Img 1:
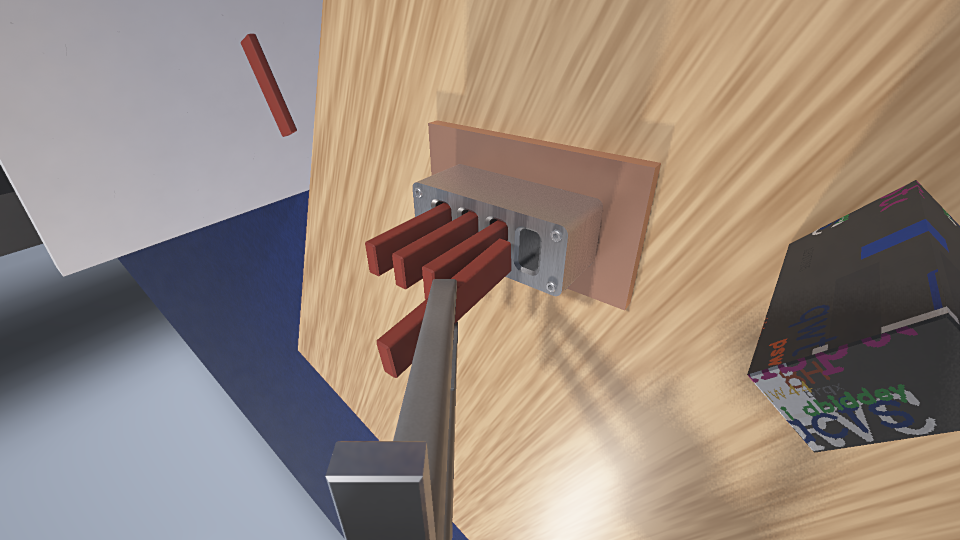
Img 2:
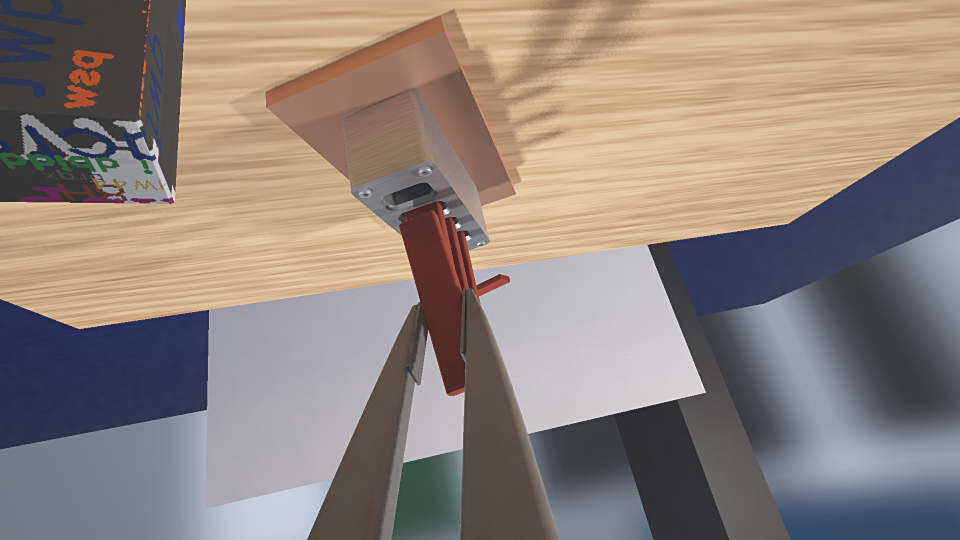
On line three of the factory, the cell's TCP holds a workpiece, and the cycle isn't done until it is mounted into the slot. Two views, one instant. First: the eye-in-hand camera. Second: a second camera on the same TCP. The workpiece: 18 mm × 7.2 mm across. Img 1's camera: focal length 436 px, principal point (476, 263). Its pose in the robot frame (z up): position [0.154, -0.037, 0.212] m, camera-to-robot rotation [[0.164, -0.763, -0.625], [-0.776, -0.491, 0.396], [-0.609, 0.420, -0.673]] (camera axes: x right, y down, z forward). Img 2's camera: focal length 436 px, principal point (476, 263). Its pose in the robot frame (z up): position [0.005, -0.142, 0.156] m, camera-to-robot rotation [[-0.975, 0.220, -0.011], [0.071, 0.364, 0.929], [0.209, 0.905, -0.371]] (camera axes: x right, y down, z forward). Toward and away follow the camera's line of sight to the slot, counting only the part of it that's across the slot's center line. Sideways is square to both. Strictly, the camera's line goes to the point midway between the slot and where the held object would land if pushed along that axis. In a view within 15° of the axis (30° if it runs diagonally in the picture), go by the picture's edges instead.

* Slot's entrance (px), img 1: (527, 251)
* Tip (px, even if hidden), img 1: (506, 254)
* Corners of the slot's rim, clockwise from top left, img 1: (518, 228), (538, 234), (535, 274), (516, 266)
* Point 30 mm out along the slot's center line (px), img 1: (492, 278)
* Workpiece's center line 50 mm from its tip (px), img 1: (439, 312)
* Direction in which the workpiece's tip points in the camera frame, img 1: [0.60, -0.51, 0.61]
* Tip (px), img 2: (417, 219)
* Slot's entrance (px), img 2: (408, 197)
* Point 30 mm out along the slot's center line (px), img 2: (419, 255)
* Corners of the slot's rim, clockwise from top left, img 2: (380, 199), (426, 183), (435, 195), (392, 210)
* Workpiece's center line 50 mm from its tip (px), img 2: (447, 316)
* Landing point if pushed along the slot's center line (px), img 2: (415, 203)
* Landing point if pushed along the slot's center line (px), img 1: (515, 247)
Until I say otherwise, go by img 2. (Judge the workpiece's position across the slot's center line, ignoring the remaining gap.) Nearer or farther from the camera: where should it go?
nearer
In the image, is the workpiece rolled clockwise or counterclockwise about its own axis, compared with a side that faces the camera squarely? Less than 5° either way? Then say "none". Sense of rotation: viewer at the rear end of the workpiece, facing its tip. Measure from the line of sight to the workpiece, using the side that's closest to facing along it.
Counterclockwise
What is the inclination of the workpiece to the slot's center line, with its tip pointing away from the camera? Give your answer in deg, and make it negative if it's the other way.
+2
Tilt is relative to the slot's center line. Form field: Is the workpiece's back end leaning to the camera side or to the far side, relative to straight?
The back end leans 2° to the camera side.
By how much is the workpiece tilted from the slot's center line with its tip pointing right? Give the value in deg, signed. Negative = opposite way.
-6
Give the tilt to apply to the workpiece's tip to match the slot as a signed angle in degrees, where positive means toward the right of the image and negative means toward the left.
+6°
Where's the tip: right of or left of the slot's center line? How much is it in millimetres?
Right, 2 mm
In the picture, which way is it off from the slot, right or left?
right
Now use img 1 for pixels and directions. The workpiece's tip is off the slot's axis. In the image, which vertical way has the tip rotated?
Up
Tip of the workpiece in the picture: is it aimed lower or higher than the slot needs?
higher
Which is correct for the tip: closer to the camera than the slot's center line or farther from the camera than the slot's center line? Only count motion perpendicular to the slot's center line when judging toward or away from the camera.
Farther
